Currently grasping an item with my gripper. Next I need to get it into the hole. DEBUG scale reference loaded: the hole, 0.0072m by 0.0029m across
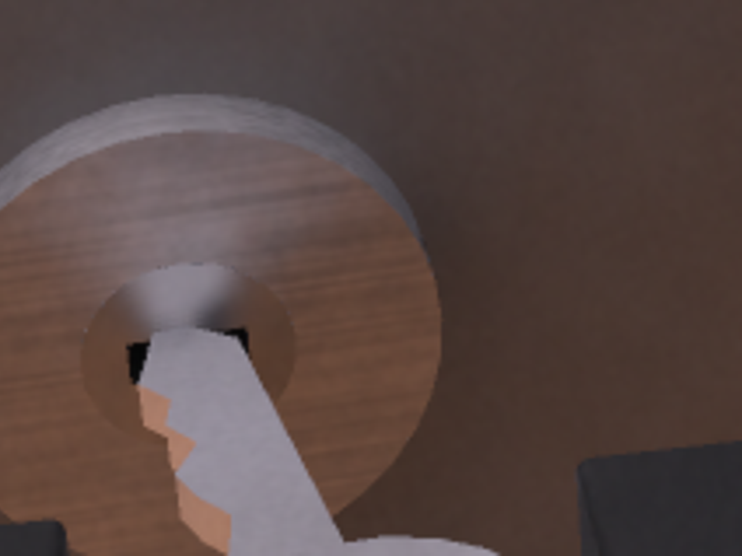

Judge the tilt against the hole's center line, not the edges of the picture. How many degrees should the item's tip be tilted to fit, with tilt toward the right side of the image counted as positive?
9°

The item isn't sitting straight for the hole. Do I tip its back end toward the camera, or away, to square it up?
Away

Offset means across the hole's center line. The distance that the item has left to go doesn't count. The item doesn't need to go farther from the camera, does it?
Yes, it does.

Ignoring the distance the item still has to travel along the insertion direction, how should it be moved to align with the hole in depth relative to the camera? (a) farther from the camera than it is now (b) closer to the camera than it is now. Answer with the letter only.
a

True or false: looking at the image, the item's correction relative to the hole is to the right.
True

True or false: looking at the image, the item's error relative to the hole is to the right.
False
